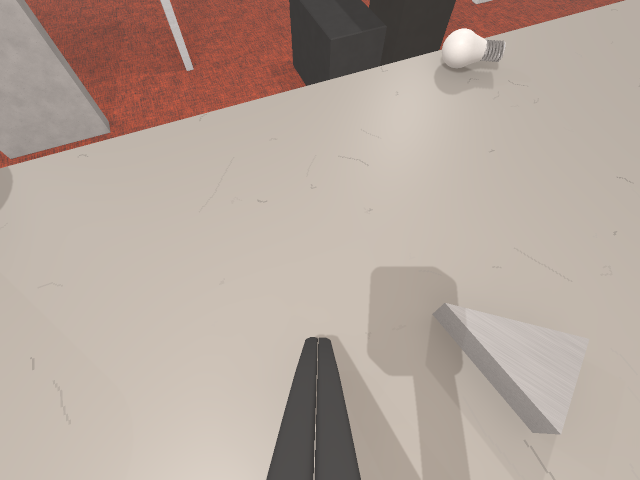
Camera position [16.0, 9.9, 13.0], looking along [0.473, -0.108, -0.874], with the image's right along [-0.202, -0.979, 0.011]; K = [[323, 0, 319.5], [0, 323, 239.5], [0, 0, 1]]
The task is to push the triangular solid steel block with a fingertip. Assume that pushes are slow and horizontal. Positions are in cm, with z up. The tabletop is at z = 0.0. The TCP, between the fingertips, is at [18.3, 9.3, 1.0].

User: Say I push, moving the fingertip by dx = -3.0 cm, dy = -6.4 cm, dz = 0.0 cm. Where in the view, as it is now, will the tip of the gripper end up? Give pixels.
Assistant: [521, 394]

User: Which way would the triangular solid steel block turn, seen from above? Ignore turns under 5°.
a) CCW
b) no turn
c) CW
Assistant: a
